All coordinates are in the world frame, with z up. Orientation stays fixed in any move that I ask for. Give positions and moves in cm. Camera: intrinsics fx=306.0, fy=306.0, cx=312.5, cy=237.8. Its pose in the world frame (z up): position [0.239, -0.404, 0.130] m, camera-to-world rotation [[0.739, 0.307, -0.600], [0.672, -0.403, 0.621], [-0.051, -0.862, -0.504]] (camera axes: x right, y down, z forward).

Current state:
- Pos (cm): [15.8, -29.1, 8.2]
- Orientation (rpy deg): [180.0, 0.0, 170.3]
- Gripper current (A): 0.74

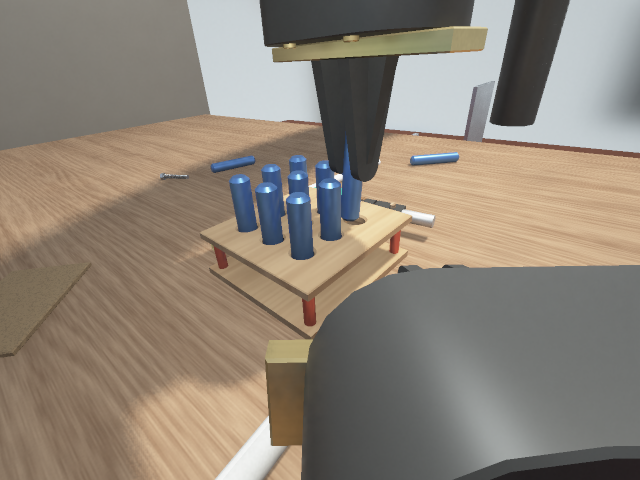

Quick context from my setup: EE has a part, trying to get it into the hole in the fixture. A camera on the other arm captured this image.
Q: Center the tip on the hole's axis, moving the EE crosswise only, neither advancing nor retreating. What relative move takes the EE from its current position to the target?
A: [0.1, 0.4, 0.0]
